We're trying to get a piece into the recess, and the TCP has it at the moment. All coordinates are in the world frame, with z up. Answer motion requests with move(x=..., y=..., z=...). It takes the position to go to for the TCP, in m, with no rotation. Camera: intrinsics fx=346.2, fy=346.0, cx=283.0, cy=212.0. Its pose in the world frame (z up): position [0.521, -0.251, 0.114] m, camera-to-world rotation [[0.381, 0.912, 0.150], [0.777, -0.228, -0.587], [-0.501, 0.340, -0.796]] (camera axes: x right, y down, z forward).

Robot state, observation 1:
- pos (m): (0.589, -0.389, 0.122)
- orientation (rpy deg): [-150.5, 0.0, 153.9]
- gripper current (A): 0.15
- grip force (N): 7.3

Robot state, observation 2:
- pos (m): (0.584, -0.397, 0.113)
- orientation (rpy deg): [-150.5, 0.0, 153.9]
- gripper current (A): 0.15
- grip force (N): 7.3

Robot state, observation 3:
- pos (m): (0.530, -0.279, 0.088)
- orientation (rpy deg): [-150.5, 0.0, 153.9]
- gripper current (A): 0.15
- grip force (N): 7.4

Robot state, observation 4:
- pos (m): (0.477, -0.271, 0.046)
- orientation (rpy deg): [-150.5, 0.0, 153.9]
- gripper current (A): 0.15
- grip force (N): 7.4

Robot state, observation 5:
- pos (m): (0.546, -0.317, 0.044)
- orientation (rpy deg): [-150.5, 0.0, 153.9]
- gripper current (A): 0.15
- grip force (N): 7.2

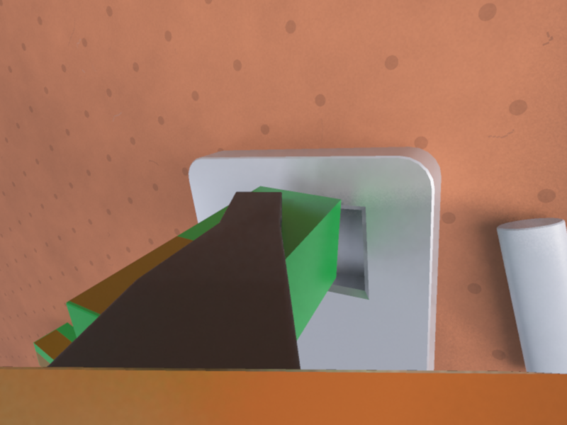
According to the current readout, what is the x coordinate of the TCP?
0.546
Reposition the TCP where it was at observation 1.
move(x=0.589, y=-0.389, z=0.122)
